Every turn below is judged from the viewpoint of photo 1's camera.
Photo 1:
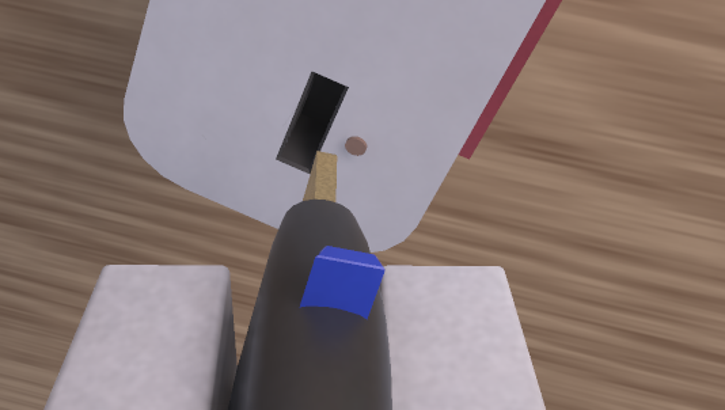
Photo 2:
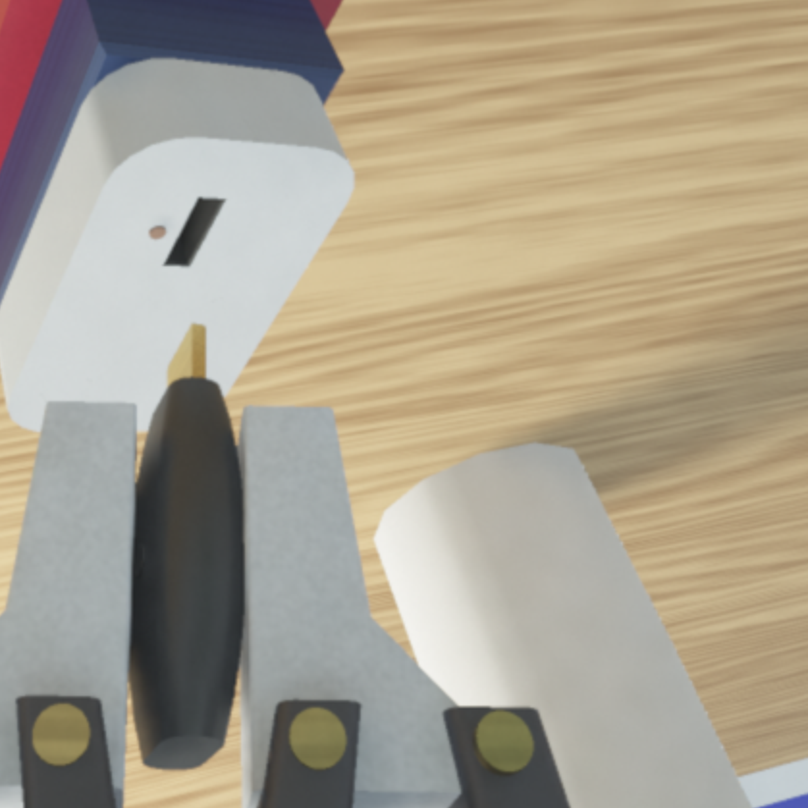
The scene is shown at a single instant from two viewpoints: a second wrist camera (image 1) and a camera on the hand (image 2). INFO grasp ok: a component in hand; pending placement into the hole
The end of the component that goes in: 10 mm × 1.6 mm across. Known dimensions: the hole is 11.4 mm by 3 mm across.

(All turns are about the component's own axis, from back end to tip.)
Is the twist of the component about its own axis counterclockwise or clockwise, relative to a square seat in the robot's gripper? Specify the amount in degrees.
clockwise, 14°
